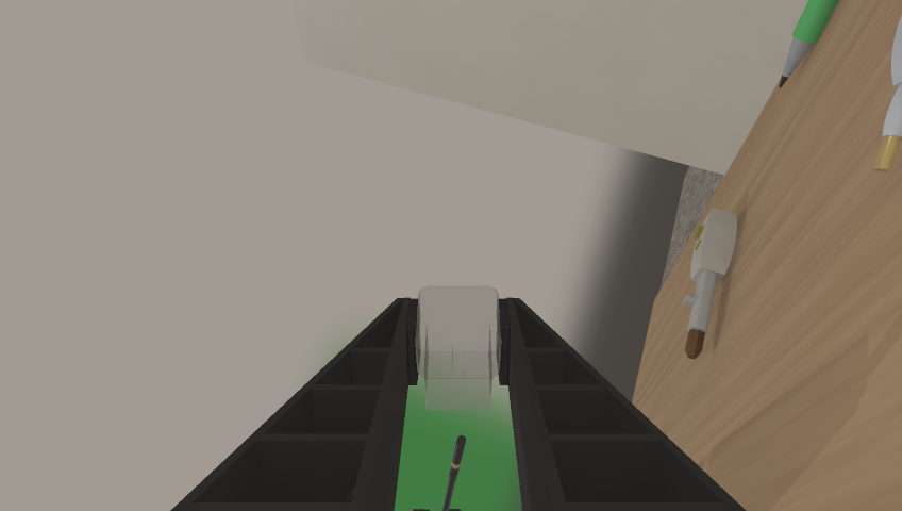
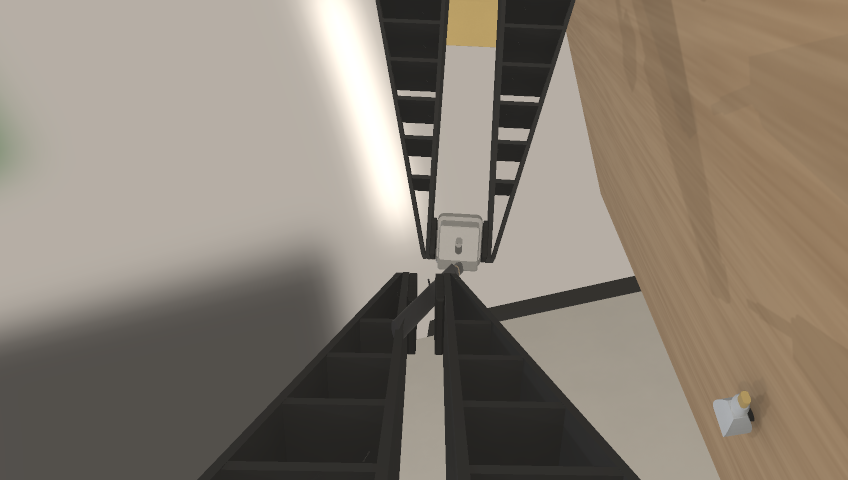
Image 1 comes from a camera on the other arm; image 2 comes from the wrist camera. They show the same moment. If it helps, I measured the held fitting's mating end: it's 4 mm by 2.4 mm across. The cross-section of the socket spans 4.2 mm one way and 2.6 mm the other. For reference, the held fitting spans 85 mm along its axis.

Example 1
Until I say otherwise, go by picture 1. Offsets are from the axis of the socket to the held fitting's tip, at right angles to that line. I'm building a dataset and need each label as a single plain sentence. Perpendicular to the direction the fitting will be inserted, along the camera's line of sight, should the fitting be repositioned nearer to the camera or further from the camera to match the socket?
It should be repositioned nearer to the camera.
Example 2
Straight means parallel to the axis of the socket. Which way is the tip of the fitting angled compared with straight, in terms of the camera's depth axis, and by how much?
Away from the camera, 5°
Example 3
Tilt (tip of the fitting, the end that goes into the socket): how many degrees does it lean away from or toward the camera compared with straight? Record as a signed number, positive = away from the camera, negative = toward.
5°
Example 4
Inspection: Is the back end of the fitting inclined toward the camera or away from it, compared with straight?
The back end is inclined 5° toward the camera.
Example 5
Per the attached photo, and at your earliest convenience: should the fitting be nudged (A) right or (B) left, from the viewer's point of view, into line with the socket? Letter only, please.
B
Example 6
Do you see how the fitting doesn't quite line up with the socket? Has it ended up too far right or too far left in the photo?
It's ended up too far right.
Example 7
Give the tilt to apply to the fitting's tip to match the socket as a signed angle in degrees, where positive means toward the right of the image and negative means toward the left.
-8°
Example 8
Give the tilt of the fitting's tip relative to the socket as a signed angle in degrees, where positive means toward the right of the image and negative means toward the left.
+8°
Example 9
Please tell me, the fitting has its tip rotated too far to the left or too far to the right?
Too far to the right.
